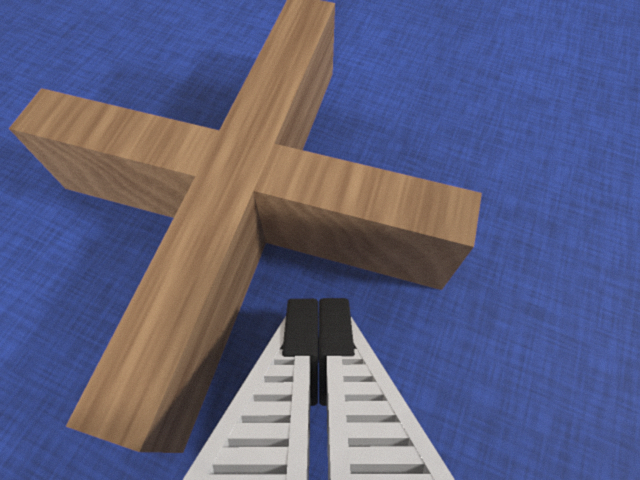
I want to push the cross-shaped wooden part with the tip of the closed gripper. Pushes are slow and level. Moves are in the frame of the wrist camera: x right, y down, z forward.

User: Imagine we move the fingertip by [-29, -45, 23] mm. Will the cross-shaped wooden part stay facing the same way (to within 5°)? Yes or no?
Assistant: Yes

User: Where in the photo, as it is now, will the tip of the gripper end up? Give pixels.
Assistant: [231, 171]

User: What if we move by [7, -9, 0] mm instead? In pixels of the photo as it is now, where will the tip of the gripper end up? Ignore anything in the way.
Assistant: [344, 289]

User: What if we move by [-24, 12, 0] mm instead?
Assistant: [229, 368]

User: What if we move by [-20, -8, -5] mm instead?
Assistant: [242, 297]

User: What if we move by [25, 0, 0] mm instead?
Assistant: [408, 322]
